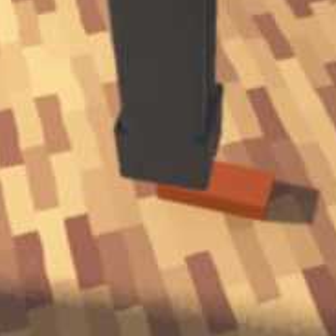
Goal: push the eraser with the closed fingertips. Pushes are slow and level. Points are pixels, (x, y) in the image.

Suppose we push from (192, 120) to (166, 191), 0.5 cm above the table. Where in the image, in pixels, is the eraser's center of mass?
(215, 185)

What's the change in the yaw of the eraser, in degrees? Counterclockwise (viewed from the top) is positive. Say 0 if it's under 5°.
46
